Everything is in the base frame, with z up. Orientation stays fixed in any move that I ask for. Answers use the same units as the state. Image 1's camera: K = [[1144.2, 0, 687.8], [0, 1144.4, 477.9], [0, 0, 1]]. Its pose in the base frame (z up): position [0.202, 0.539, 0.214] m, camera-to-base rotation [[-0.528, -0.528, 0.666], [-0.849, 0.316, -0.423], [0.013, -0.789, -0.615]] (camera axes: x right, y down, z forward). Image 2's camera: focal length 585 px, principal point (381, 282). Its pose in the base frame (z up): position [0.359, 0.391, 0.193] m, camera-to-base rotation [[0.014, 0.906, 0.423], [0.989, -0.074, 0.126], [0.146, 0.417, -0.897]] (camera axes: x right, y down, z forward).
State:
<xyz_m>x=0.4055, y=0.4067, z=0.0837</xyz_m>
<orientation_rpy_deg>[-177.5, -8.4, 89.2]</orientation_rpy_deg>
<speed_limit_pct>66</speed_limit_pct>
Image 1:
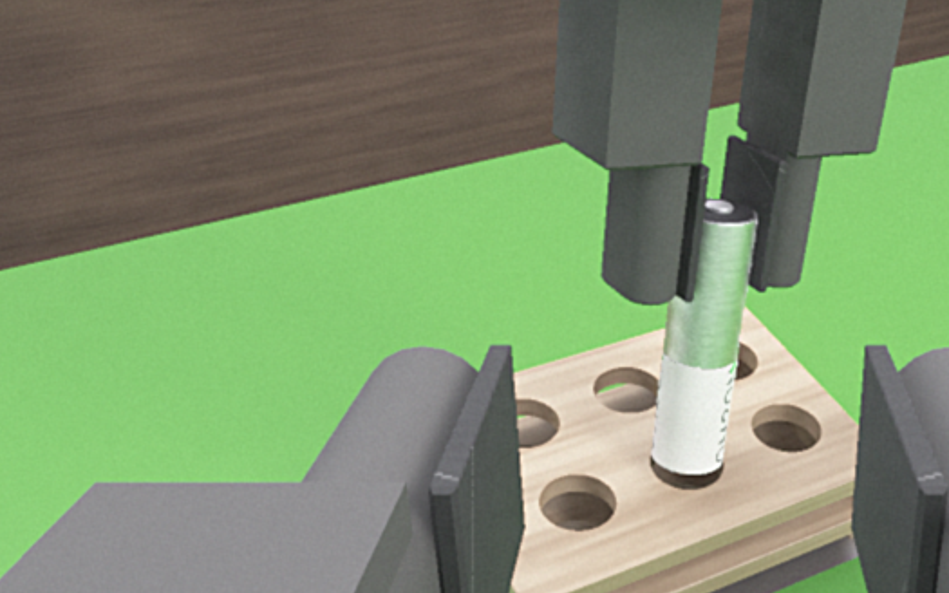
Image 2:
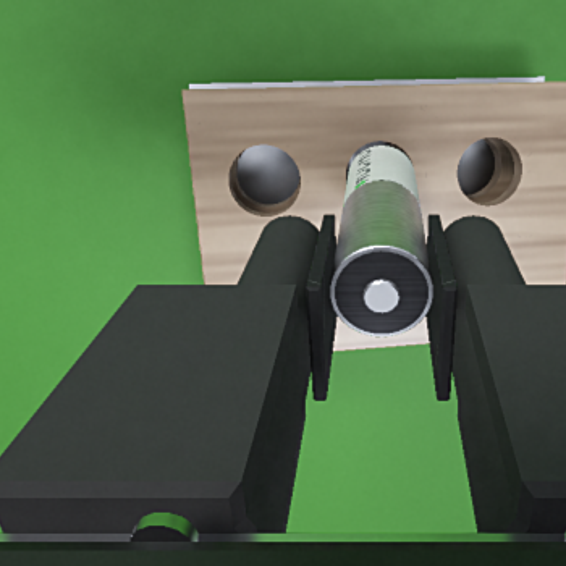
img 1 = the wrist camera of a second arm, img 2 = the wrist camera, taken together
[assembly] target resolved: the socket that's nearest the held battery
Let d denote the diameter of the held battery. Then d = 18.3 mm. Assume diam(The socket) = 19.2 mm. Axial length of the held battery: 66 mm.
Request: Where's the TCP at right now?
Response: x=0.4055, y=0.4067, z=0.0837
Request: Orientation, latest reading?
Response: [-177.5, -8.4, 89.2]
